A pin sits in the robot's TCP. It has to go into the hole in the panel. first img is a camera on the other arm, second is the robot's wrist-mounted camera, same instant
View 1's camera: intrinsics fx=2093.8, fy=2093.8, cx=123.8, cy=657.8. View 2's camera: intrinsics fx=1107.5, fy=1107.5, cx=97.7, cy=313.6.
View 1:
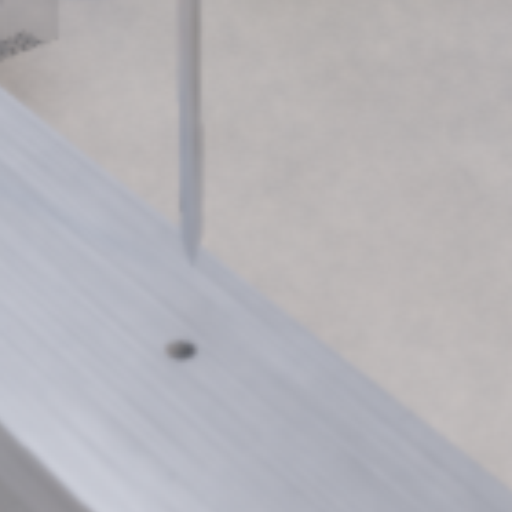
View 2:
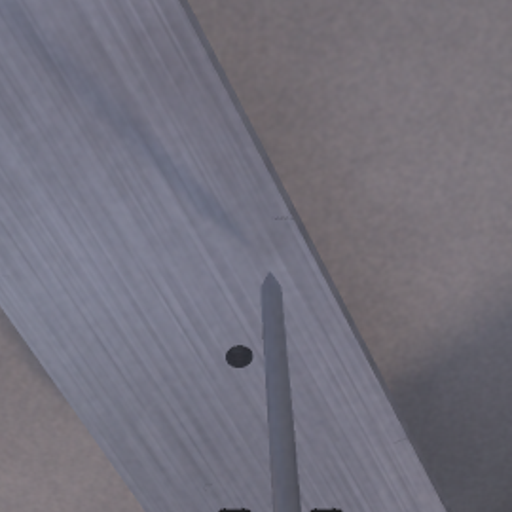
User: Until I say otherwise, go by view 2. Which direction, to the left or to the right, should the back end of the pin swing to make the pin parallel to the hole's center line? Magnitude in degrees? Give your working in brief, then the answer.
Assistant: Tip at x=269, y=273
30 mm back along its center line: x=285, y=493
If it were straight, that would be at x=311, y=490
The difference has a component of 25.4 px to the left
At about 14.7 px/mm, that's 25.4 / 14.7 = 1.7 mm
Its back end leans asin(1.7 / 30) = 3° that way, so its tip points to the right
=> right, 3 degrees
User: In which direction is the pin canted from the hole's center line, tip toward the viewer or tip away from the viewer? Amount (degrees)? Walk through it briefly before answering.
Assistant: Tip at x=269, y=273
30 mm back along its center line: x=285, y=493
If it were straight, that would be at x=311, y=490
The difference has a component of 0.5 px away from the viewer
At about 11.04 px/mm, that's 0.5 / 11.04 = 0.0 mm
Its back end leans asin(0.0 / 30) = 0° that way
=> 0 degrees
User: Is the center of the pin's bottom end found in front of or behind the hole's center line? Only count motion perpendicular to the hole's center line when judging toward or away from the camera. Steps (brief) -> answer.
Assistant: View 2: tip at x=269, y=273, hole at x=239, y=356
View 1: tip at x=192, y=265, hole at x=180, y=350
Let g be the gap along the axis, d the offset away from view 2's camera, and s the offset to the right in view 2
s ≈ 4.0 mm
In view 2 it looks -7.3 mm out along the axis: 0.57 g + 0.82 d - 0.03 s = -7.3
In view 1 it looks 7.2 mm out along the axis: 0.82 g - 0.54 d + 0.19 s = 7.2
Solving: g = 1.4 mm, d = -9.8 mm
=> in front
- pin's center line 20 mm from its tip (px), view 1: x=189, y=50
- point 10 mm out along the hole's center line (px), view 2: x=247, y=419
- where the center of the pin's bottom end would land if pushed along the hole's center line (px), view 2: x=268, y=265
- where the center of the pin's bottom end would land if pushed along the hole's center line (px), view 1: x=191, y=280
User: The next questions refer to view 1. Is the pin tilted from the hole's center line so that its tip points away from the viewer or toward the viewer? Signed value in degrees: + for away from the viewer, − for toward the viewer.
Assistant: 1
